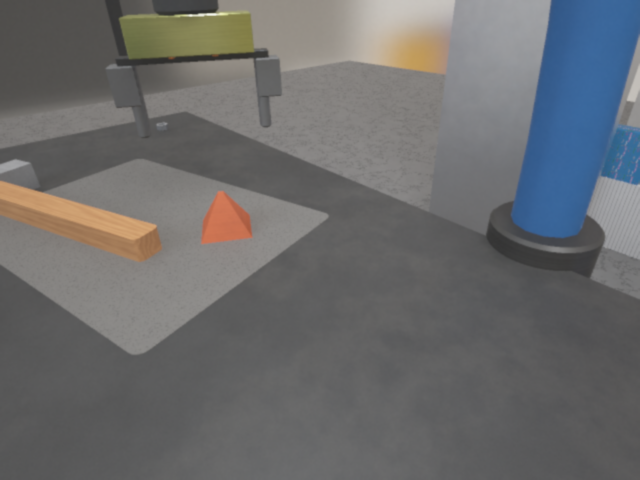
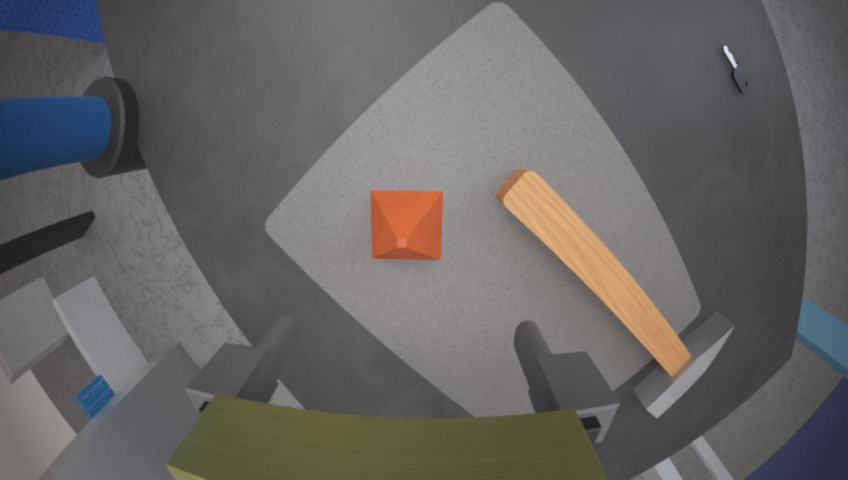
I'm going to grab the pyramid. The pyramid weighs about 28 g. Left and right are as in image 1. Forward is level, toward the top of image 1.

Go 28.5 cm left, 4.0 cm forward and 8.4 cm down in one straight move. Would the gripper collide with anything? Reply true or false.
true
